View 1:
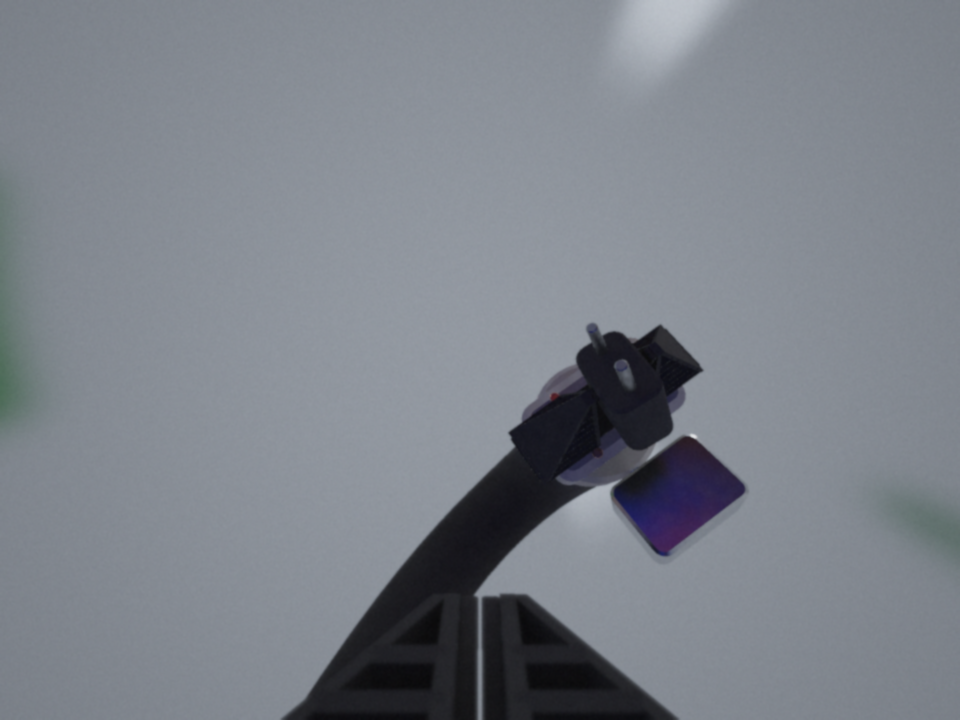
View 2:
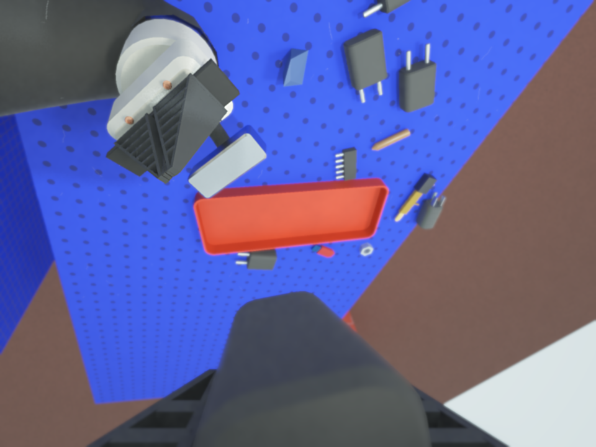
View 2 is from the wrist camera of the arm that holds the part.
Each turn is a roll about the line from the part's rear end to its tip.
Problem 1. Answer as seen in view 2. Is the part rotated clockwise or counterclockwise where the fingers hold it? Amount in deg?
counterclockwise, 9.2 deg

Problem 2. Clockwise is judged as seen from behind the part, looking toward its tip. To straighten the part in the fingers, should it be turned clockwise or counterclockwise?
clockwise

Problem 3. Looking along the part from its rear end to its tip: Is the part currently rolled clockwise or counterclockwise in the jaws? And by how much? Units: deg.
counterclockwise, 9.2 deg
